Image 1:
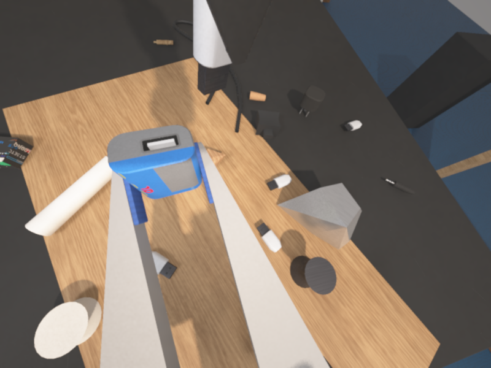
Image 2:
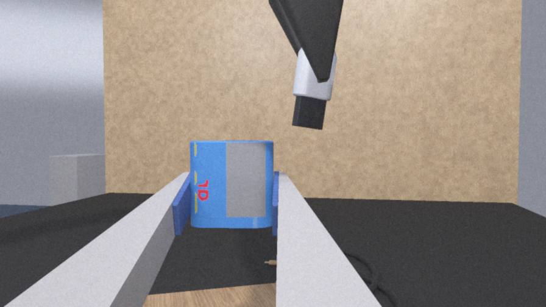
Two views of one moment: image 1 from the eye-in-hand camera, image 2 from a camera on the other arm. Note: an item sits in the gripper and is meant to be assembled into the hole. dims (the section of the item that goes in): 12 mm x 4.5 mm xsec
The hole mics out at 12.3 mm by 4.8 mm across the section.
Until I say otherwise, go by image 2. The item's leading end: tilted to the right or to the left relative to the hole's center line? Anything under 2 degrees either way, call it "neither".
left
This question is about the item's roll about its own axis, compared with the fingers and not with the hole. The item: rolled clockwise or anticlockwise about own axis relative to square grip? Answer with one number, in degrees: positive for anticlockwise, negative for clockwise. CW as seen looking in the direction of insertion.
24
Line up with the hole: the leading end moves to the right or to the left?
left
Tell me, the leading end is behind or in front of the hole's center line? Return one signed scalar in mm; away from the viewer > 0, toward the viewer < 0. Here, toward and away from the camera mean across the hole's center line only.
18.5
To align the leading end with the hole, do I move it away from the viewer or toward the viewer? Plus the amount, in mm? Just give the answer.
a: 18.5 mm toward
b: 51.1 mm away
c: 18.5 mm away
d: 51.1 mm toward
a
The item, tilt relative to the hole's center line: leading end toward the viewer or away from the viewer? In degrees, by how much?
0 degrees
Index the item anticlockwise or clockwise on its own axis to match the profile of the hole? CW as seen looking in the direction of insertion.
clockwise
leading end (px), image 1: [212, 88]
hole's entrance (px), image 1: [160, 142]
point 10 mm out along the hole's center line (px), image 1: [150, 124]
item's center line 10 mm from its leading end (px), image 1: [214, 63]
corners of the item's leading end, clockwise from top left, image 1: [197, 89], [219, 81], [226, 88], [204, 96]
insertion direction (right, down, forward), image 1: [-0.14, 0.39, 0.91]
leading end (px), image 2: [307, 127]
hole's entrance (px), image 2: [241, 140]
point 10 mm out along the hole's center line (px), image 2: [241, 112]
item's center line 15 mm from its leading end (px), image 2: [312, 90]
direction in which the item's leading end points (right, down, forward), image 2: [-0.14, 0.99, 0.05]
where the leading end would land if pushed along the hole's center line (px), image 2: [307, 139]
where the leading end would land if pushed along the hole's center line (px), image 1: [212, 98]
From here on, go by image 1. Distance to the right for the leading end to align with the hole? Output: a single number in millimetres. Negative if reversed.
-24.1
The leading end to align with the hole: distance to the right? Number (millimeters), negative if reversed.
-24.1
